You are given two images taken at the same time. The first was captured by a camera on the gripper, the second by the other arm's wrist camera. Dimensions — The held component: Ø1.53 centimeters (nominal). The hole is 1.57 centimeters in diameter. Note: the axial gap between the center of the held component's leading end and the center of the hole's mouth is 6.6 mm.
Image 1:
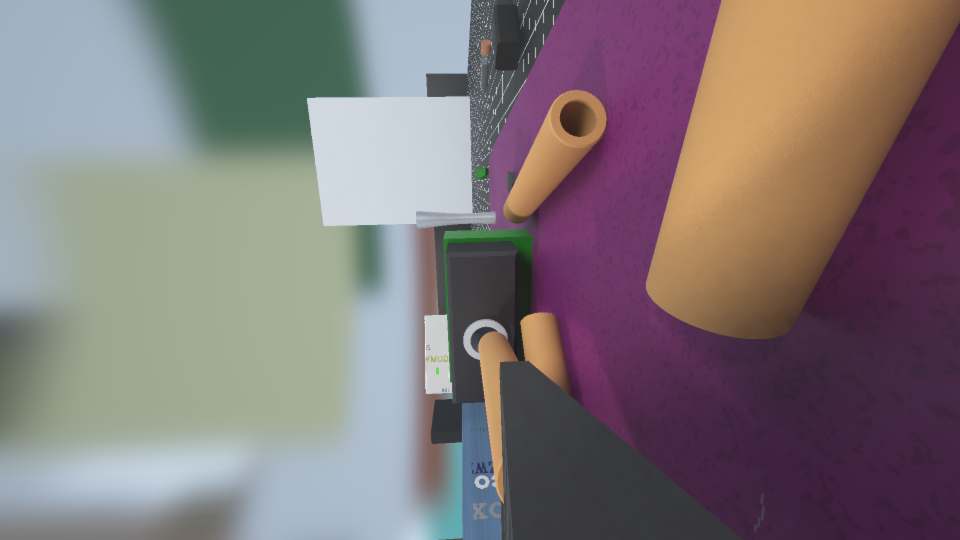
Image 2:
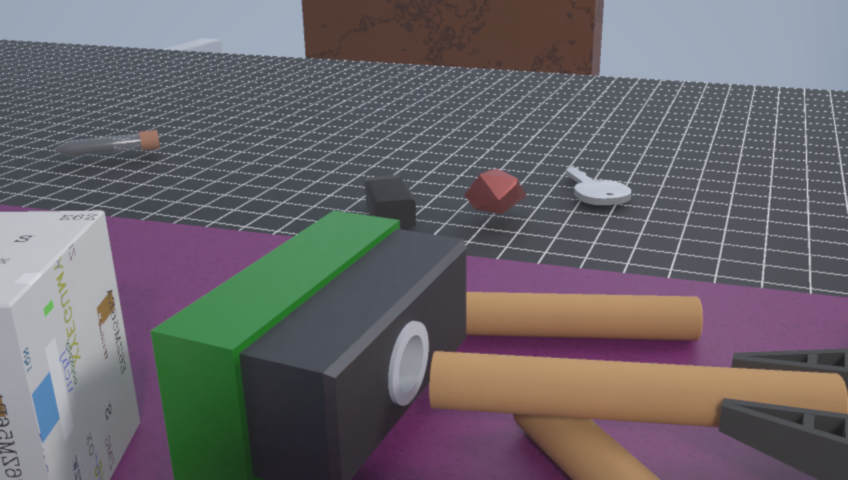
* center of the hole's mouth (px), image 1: (485, 340)
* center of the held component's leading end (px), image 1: (493, 346)
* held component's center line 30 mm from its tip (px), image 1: (499, 365)
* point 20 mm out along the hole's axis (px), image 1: (488, 361)
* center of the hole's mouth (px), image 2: (411, 363)
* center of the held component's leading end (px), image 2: (433, 379)
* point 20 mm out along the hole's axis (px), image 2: (480, 378)
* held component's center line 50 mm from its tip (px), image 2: (623, 391)
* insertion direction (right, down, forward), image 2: [-0.91, -0.14, 0.38]
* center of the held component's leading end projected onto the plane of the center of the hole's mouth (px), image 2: (411, 374)
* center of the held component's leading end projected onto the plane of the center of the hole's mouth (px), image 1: (492, 340)
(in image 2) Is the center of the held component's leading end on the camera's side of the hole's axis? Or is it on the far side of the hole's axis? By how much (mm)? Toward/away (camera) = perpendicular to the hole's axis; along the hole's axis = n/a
far side, 1.9 mm
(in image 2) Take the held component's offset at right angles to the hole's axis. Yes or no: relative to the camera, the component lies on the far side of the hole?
Yes
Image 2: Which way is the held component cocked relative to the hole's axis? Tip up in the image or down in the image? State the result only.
down
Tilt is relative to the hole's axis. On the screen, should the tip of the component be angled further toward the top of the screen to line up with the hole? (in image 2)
Yes
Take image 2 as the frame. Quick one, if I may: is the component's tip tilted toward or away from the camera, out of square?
Toward
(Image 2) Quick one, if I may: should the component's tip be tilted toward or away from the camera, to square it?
Away
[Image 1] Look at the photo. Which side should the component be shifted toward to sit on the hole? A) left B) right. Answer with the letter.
A
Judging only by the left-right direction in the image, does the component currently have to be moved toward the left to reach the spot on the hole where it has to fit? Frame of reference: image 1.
Yes
